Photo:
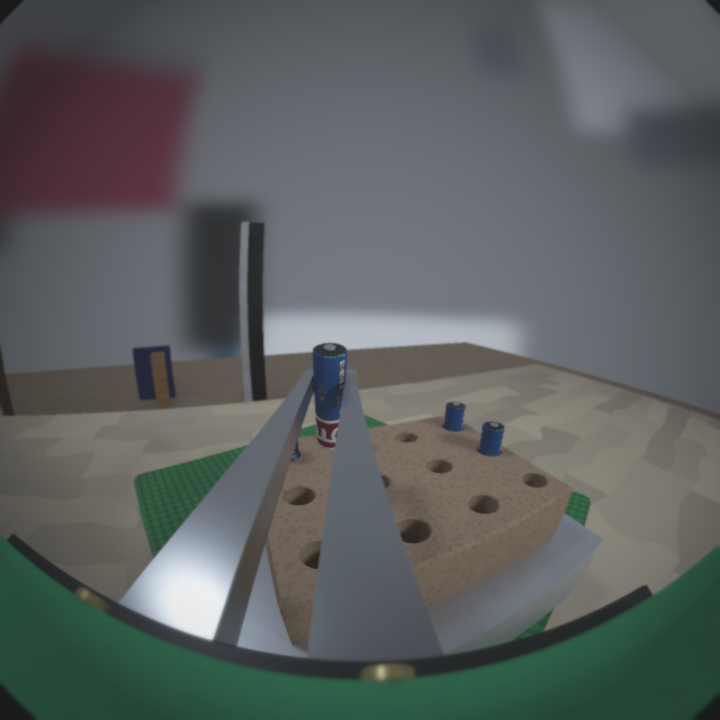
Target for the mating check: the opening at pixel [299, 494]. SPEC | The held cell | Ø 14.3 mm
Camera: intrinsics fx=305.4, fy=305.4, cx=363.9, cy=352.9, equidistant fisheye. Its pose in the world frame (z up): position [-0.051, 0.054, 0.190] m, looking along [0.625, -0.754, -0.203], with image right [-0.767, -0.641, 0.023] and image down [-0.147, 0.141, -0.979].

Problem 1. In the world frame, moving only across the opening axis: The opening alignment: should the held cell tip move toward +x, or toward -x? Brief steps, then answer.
Move to the right ≈ -17.2 mm, along [-0.65, -0.76, 0.00]
Move further from the camera ≈ -16.8 mm, along [0.76, -0.65, 0.00]
x: -17.2 × -0.65 + -16.8 × 0.76 = -1.6 mm
Answer: -x

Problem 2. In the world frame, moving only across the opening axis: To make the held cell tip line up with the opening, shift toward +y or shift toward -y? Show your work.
Move to the right ≈ -17.2 mm, along [-0.65, -0.76, 0.00]
Move further from the camera ≈ -16.8 mm, along [0.76, -0.65, 0.00]
y: -17.2 × -0.76 + -16.8 × -0.65 = 24.0 mm
Answer: +y

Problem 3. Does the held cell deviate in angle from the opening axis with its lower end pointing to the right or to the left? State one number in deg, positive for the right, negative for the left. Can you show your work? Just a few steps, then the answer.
Lower end at (331, 440)
50 mm back along its center line: (329, 349)
If it were straight, that would be at (330, 340)
The difference has a component of 2.6 px to the left
At about 2.32 px/mm, that's 2.6 / 2.32 = 1.1 mm
Its tail end leans asin(1.1 / 50) = 1° that way, so its lower end points to the right
Answer: 1

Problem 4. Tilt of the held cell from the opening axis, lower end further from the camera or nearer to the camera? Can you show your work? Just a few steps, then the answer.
If it were straight, the held cell would be seen about 62° from end-on
It's seen about 48° from end-on
Its tail end leans 62 - 48 = 14° nearer to the camera, so its lower end points further from the camera
Answer: Further

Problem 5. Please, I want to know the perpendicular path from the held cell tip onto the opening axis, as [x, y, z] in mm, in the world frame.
[-1.7, 24.0, 0.0]

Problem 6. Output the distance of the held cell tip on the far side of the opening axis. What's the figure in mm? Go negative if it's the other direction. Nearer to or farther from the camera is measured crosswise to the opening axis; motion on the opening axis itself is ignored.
16.8

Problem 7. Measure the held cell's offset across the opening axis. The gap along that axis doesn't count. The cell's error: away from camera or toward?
Away from the camera.

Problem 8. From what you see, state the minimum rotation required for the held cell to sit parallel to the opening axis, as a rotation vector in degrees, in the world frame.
[10, 10, 0]

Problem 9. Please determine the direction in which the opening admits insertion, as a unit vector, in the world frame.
[0.00, 0.00, -1.00]

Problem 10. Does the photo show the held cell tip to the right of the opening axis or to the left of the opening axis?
Right
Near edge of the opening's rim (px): (298, 504)
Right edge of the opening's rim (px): (314, 494)
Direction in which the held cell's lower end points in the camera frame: [-0.04, 0.90, 0.43]
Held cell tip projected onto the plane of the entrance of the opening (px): (332, 473)
